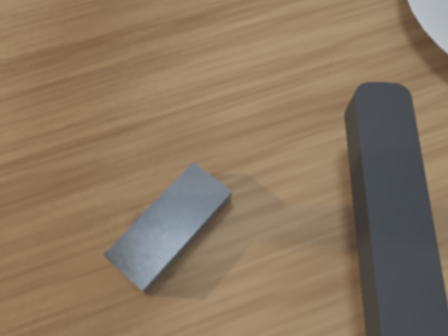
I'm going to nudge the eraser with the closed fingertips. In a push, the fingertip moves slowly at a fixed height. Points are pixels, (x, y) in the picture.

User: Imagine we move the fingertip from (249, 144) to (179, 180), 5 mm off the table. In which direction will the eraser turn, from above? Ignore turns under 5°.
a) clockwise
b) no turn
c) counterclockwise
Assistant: c
